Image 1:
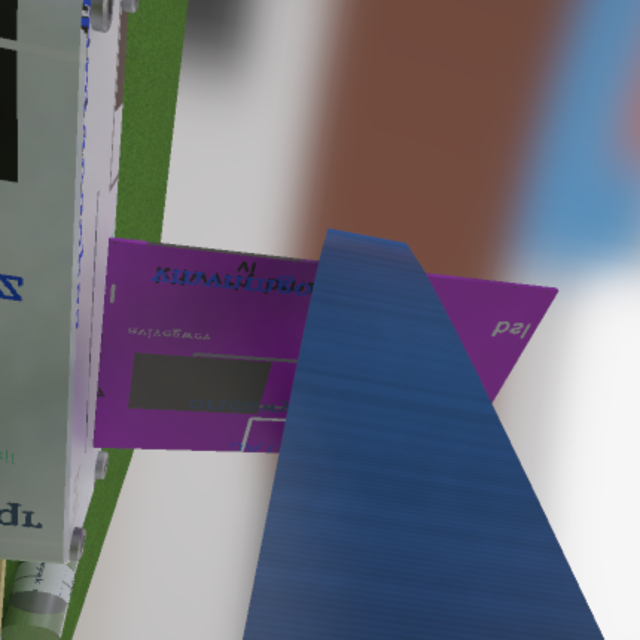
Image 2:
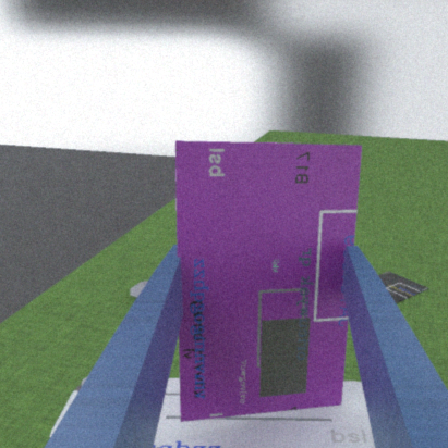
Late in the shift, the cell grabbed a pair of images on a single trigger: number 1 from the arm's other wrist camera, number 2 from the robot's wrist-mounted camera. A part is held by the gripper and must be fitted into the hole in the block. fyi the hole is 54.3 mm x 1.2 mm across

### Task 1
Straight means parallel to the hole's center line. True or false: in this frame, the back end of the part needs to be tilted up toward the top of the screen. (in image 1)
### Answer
False

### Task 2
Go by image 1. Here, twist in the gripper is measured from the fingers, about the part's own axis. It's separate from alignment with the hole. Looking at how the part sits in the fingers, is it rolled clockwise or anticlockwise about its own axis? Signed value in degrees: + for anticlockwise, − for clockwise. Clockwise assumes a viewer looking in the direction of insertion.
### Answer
14

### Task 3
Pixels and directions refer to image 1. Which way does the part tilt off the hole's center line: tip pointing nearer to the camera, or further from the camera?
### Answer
nearer

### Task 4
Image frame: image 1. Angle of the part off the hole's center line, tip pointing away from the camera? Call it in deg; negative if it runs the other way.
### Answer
-8

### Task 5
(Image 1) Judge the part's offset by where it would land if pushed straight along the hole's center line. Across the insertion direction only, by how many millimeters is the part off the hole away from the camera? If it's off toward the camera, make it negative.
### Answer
+3.3 mm

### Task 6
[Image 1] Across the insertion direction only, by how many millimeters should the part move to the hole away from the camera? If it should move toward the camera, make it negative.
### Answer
-3.3 mm

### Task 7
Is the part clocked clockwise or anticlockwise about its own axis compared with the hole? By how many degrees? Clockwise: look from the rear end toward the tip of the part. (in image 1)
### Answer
14 deg anticlockwise

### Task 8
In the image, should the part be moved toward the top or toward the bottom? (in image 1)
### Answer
Top

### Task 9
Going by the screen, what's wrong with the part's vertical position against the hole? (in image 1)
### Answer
It's low

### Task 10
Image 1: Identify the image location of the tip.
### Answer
(99, 355)

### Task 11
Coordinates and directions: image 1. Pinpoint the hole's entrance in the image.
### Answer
(91, 334)

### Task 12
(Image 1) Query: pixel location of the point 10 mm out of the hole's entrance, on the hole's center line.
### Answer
(147, 342)

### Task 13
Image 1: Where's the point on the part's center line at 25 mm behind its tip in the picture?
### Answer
(232, 364)

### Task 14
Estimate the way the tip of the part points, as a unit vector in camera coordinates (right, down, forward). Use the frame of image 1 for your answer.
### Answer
[-0.95, -0.06, -0.32]

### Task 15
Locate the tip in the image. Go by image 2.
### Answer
(263, 412)

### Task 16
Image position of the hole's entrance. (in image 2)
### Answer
(249, 418)

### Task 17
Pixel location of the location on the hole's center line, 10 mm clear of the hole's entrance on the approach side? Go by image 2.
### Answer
(249, 393)

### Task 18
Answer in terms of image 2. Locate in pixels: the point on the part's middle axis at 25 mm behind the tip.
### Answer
(266, 342)

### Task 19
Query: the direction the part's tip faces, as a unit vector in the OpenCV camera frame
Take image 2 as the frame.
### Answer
[-0.03, 0.96, 0.28]

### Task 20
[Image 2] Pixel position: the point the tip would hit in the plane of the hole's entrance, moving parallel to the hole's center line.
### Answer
(263, 416)

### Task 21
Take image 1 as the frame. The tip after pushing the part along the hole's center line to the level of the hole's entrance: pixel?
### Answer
(91, 354)
